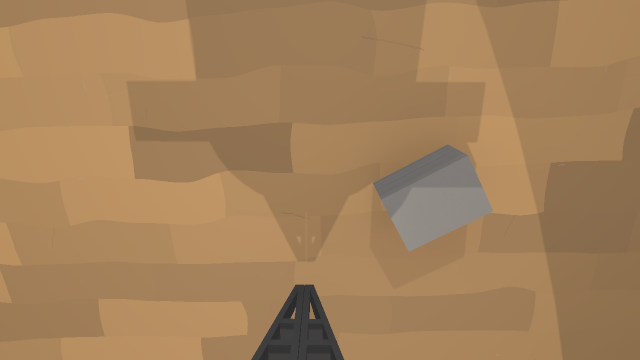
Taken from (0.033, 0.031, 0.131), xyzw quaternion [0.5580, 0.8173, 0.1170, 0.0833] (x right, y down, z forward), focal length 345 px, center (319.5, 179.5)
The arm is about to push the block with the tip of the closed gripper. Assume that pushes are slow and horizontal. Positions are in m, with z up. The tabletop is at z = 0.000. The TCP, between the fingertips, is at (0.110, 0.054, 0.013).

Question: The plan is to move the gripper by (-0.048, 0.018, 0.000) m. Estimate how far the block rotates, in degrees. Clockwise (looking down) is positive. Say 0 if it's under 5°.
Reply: 18
